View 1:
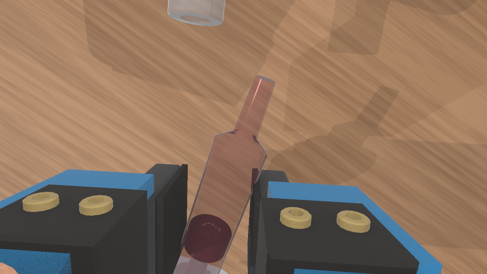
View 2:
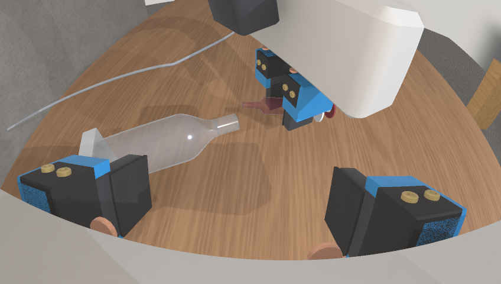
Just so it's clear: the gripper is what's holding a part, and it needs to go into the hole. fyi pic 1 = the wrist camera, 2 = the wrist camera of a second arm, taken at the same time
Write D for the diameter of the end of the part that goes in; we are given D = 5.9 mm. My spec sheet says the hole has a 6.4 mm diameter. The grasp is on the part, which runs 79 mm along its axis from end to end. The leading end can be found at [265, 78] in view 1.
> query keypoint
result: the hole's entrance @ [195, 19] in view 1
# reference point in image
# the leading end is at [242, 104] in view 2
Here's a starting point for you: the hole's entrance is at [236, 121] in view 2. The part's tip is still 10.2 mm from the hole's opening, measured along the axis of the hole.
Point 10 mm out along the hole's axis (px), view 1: [191, 68]
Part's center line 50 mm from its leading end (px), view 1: [203, 248]
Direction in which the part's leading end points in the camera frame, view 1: [0.31, -0.88, -0.37]
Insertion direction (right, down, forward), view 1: [0.12, -0.97, -0.19]
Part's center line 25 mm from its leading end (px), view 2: [273, 105]
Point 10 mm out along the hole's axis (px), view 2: [250, 117]
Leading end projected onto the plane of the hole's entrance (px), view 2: [229, 108]
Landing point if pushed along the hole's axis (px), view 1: [272, 30]

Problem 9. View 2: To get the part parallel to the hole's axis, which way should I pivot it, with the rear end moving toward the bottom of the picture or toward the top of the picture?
Up

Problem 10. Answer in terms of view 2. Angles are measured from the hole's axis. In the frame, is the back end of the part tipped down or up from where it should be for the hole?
down

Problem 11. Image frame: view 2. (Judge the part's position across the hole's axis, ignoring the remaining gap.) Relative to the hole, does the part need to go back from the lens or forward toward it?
Forward toward the lens, 12.3 mm.

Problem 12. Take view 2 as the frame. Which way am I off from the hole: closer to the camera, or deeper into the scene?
Deeper into the scene.

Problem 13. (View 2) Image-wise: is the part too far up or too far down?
Too far up

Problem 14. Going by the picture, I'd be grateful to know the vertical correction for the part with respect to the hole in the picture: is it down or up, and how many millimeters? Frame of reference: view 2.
Down, 10.5 mm

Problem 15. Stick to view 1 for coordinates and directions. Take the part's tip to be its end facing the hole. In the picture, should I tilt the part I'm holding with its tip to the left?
Yes

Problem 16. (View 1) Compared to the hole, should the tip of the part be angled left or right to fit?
Left.
